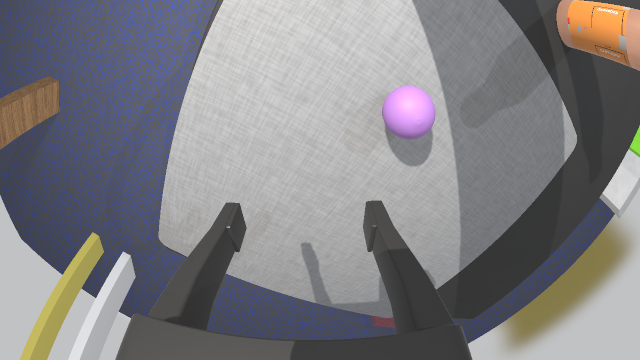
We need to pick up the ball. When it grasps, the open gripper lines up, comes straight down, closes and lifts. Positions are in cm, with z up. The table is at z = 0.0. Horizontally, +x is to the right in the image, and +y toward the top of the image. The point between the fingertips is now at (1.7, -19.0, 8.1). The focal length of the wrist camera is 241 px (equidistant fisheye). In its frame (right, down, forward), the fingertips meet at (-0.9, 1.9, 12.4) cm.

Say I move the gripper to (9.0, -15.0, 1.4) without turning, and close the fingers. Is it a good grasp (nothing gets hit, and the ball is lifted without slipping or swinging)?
Yes

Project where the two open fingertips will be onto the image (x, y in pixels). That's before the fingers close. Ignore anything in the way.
(366, 105) and (448, 110)

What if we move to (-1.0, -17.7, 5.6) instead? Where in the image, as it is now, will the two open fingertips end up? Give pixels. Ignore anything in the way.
(208, 172) and (312, 169)

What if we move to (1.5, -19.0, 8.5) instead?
(239, 221) and (362, 220)

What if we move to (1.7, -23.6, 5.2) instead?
(264, 236) and (351, 235)

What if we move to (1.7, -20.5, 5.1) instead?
(258, 203) and (354, 201)
